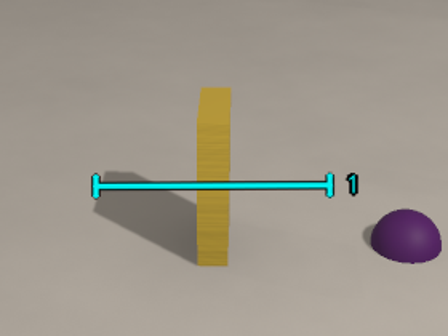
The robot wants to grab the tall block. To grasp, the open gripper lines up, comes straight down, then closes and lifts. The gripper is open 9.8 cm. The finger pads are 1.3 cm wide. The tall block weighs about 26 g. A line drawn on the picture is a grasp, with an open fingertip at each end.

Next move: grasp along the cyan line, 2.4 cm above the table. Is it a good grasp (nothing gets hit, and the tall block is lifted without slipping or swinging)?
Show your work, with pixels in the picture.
Open fingertips: (95, 186) and (329, 185)
Way in: clear.
The fingers overlap it by 3.9 cm from their tips.
Width at the pads: 1.2 cm
Once gripped, the pads press on it head-on.
Weight: about 26 g
Center of mass: (214, 176), 0.5 cm horizontally from the middle of where it's gripped
The pads can hold that.
Answer: Yes
